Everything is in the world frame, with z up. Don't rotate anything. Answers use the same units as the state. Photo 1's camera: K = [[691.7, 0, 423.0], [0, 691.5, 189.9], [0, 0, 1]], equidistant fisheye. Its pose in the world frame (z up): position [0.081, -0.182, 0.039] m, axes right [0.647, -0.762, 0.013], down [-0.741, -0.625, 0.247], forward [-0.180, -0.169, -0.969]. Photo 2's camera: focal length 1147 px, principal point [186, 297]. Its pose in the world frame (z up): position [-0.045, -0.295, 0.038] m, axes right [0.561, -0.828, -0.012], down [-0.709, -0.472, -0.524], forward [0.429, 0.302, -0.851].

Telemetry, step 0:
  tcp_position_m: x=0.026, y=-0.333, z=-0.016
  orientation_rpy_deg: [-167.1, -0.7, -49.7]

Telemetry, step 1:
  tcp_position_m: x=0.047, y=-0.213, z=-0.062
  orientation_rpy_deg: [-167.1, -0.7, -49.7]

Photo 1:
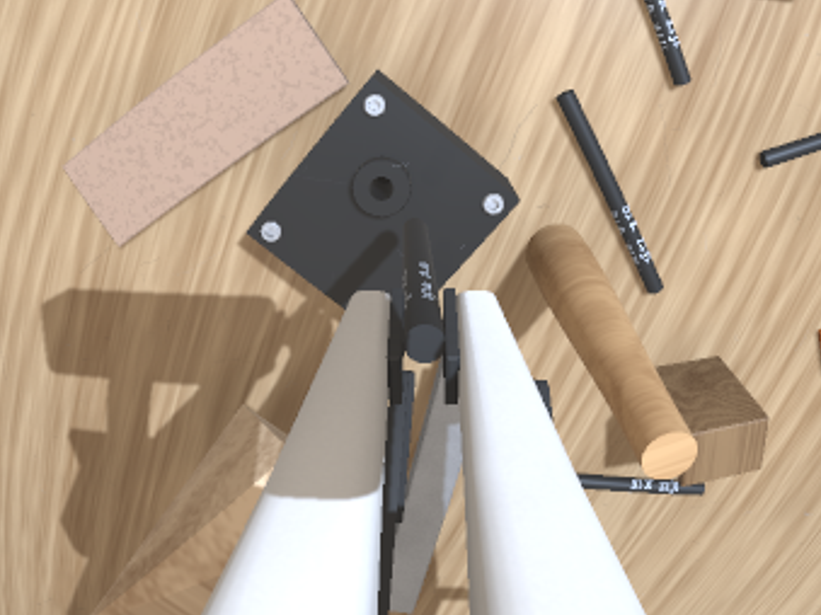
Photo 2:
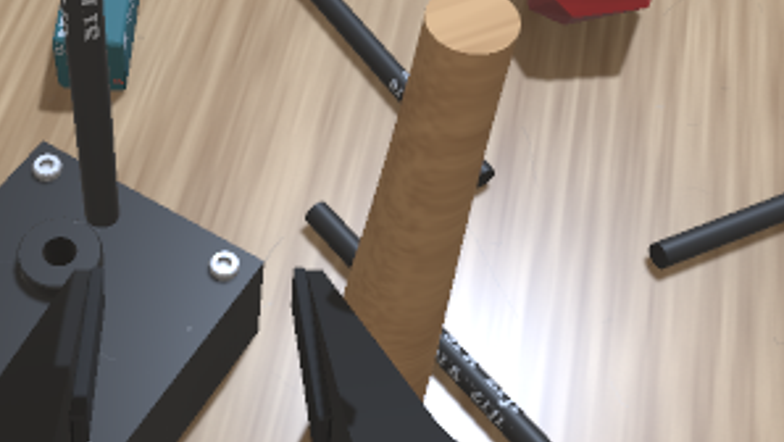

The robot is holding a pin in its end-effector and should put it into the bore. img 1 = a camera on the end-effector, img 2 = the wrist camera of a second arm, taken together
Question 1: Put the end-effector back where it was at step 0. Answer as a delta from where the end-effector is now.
x=-0.021, y=-0.120, z=0.046
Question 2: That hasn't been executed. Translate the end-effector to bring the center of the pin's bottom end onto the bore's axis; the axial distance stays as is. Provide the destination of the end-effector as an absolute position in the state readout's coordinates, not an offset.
x=0.046, y=-0.202, z=-0.062
